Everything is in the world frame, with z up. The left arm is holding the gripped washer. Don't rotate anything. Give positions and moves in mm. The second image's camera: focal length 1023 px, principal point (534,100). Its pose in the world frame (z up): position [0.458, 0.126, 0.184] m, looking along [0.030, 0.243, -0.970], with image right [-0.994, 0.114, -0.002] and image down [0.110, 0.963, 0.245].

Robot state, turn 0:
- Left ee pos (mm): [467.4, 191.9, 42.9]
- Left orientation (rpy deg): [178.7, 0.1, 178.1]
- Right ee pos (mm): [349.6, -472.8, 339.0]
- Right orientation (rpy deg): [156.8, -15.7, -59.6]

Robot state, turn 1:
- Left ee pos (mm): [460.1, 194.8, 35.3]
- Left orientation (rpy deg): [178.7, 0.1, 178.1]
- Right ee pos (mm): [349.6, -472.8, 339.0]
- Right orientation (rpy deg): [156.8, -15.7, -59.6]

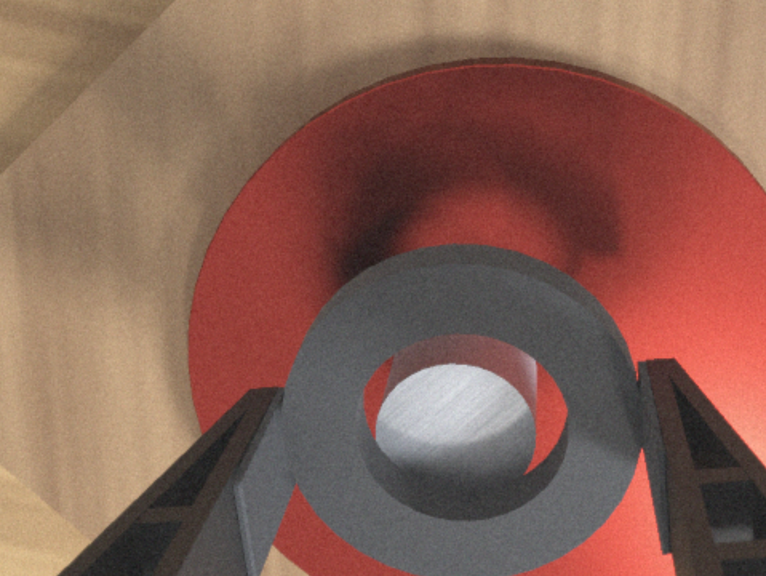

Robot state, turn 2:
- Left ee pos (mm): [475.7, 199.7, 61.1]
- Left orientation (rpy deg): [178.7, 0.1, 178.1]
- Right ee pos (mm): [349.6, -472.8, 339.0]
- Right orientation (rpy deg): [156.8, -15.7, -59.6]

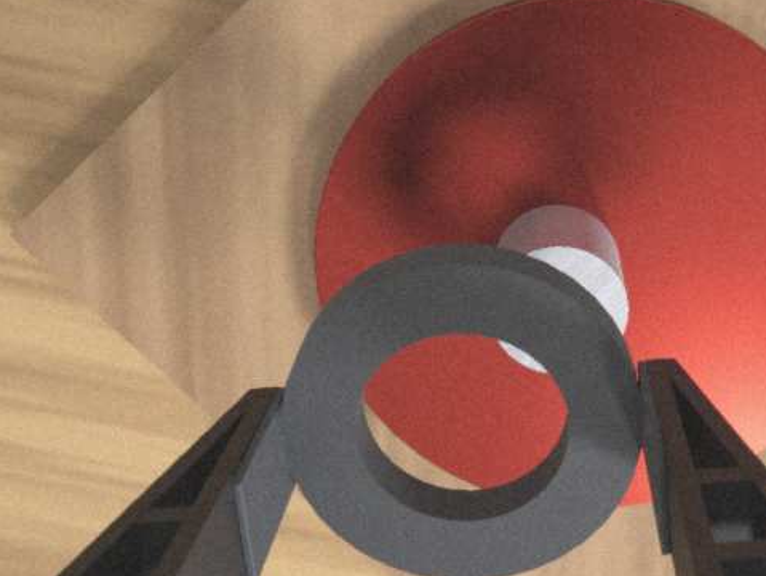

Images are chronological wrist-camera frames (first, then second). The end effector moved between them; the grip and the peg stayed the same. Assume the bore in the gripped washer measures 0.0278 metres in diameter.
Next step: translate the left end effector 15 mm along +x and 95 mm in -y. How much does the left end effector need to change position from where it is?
[15.0, -95.0, 0.0]
